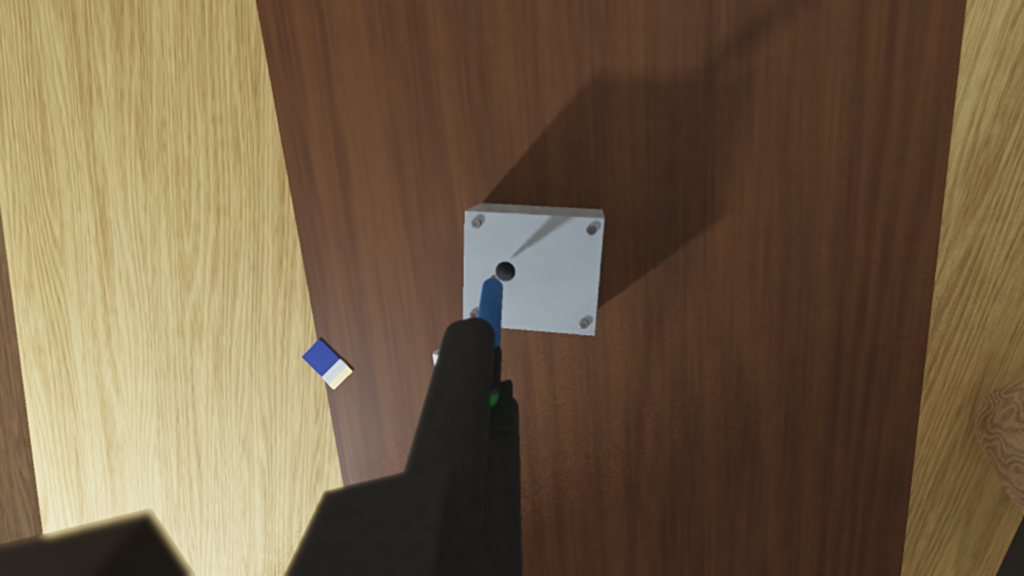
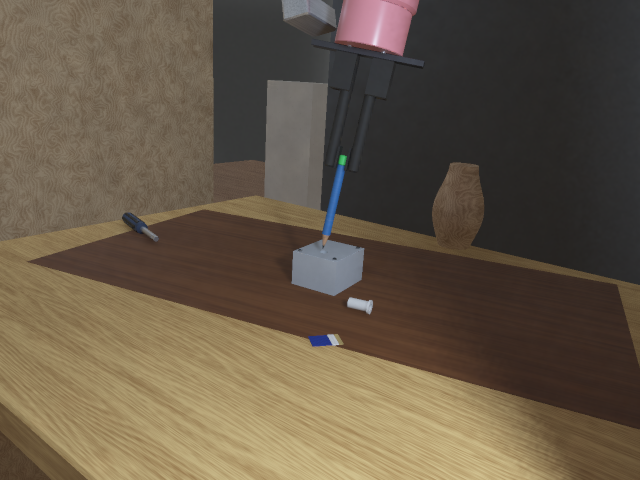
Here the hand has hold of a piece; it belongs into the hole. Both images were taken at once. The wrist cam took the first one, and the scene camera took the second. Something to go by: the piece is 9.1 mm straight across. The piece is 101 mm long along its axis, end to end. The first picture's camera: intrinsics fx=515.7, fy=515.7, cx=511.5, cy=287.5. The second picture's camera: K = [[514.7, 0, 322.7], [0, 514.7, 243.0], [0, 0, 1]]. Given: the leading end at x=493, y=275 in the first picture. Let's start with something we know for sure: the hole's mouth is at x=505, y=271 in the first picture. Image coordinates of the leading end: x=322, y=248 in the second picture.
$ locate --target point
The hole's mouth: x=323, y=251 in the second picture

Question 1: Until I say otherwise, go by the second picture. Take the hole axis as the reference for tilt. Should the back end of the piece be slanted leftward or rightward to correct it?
It should be slanted leftward.
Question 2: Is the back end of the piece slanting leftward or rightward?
It slants rightward.
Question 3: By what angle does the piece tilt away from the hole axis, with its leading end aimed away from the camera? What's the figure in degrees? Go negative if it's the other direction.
-4
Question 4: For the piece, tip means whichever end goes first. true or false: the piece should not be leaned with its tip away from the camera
false
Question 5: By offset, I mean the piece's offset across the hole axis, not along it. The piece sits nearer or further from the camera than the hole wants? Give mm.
Nearer, 4 mm.
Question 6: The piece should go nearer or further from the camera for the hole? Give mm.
Further, 4 mm.
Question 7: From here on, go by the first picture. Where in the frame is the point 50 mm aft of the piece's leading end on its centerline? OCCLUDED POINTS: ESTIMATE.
x=489, y=320
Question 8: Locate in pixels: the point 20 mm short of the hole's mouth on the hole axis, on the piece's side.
x=498, y=281
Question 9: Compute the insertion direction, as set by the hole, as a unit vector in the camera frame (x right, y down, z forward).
[0.14, -0.25, 0.96]
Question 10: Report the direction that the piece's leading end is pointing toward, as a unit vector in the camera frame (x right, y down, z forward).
[0.00, -0.35, 0.94]
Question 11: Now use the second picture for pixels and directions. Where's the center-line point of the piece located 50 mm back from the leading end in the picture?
x=333, y=203
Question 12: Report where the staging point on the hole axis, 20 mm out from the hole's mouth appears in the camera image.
x=324, y=234
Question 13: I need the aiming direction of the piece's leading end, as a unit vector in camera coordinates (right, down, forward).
[-0.22, 0.95, 0.22]
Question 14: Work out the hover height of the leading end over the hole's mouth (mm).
5 mm
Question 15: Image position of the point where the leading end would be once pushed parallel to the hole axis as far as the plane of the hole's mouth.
x=322, y=253
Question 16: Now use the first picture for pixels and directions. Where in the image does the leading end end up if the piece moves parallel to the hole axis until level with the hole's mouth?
x=495, y=273
